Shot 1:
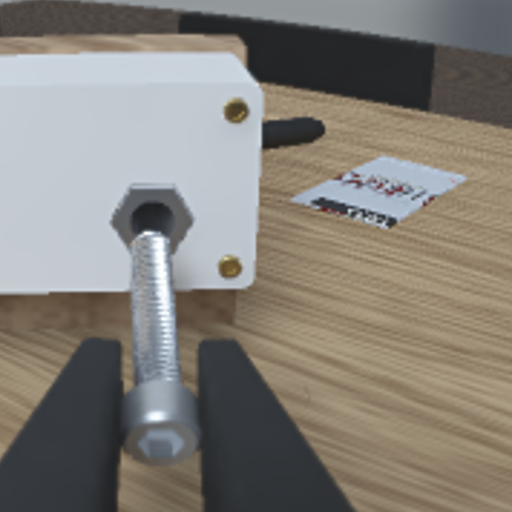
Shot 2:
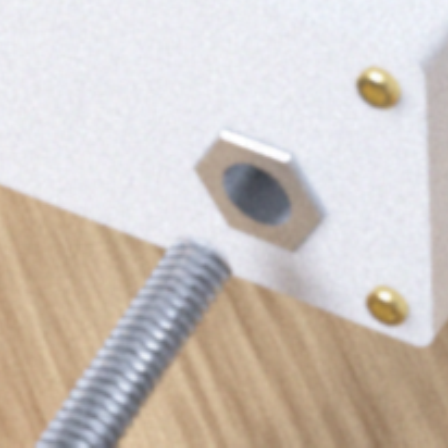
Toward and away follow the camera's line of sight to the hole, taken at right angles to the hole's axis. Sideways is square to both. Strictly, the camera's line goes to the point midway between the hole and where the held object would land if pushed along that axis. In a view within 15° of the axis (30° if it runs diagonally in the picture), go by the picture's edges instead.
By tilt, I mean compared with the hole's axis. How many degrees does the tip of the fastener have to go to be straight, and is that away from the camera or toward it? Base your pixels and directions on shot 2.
11.1°, away from the camera
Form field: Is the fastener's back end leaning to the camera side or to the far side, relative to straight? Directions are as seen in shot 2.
The back end leans 11.1° to the far side.
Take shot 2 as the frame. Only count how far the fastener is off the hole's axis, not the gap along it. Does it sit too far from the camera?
Yes.
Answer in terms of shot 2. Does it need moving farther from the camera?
No.
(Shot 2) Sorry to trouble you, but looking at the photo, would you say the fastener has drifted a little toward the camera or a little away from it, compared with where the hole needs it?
away
